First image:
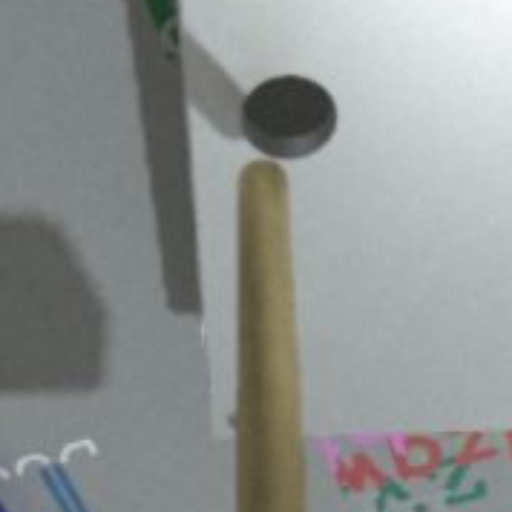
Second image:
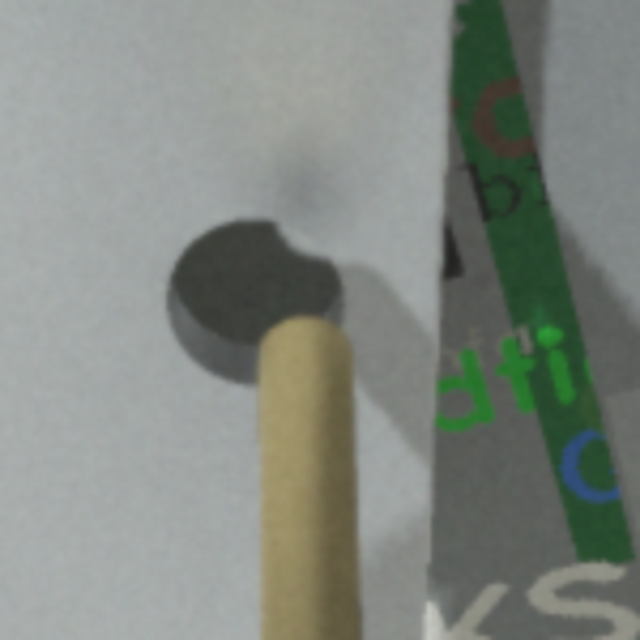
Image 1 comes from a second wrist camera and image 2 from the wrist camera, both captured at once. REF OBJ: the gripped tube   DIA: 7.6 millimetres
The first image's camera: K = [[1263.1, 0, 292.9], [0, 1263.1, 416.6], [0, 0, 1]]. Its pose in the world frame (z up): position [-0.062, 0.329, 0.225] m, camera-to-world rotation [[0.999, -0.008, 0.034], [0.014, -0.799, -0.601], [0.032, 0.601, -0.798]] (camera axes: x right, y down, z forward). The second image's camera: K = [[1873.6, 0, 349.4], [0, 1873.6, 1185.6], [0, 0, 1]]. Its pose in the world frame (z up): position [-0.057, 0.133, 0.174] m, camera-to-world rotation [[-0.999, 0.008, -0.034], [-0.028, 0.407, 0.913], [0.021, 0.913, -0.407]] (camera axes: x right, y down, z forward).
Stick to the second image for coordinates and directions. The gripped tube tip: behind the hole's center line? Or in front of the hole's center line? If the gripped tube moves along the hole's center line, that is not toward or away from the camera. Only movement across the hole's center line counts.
in front
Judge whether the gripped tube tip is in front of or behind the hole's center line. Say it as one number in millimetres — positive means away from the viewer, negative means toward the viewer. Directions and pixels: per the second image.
-3
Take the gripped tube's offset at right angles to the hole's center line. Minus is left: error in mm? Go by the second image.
4 mm
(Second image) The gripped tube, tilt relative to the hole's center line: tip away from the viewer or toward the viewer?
toward
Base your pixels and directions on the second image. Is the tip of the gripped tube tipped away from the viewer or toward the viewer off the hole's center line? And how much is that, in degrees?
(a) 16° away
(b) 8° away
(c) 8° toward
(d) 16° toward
c
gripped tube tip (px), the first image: (263, 182)
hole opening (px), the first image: (288, 118)
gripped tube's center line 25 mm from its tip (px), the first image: (265, 269)
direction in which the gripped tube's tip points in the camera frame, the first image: [-0.03, -0.62, 0.79]
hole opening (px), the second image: (255, 306)
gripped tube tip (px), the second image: (306, 356)
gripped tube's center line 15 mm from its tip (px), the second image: (308, 497)
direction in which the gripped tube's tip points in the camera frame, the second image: [-0.02, -0.91, 0.42]
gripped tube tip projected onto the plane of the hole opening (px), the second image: (305, 270)
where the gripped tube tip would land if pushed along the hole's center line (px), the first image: (261, 136)
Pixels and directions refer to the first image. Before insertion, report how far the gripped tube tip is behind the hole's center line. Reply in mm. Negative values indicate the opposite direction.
+3
